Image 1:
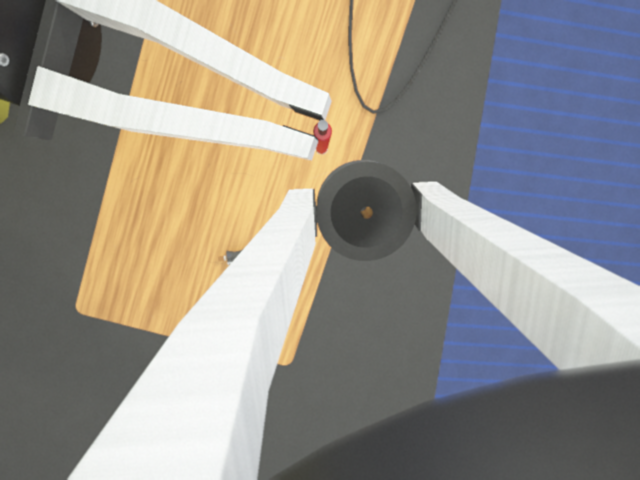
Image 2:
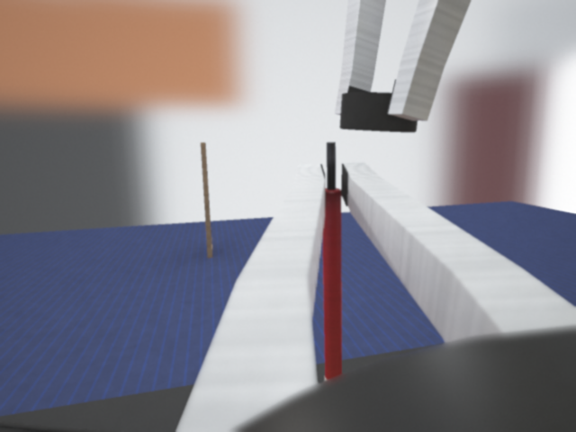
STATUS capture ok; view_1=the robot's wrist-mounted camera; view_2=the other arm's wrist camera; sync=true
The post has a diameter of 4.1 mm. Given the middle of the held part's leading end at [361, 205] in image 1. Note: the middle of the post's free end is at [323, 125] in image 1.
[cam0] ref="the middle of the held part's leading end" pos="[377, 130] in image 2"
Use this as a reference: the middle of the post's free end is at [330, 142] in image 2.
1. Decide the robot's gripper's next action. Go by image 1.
Tilt the held part's rear end 5° toward the top of the picture, pivoting on its leading end. Move the held part 15.5 mm left and 32.0 mm toward the top of the picture. Then slide it straight on.
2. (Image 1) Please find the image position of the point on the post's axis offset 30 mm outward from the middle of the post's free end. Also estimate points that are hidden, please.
[323, 112]
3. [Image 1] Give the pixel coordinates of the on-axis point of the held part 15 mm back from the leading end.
[366, 212]
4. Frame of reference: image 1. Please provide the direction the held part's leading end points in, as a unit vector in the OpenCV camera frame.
[-0.03, -0.21, 0.98]
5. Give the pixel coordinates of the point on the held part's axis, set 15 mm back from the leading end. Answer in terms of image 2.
[380, 98]
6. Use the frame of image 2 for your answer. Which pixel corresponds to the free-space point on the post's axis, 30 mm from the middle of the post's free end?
[330, 66]
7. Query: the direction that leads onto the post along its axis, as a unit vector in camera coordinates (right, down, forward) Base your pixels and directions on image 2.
[0.04, 0.96, 0.26]
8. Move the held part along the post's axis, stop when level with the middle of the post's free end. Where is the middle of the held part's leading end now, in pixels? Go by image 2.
[376, 135]
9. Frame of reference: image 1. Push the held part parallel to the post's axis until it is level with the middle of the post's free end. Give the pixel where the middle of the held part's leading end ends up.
[361, 205]
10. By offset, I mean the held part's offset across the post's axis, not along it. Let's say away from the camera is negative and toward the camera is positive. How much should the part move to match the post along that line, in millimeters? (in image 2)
+29.0 mm
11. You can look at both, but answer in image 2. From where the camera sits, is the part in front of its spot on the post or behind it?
behind
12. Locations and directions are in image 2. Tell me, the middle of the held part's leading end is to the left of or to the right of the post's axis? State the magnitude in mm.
right, 20.5 mm
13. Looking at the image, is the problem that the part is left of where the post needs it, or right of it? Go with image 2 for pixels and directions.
It's right of it.
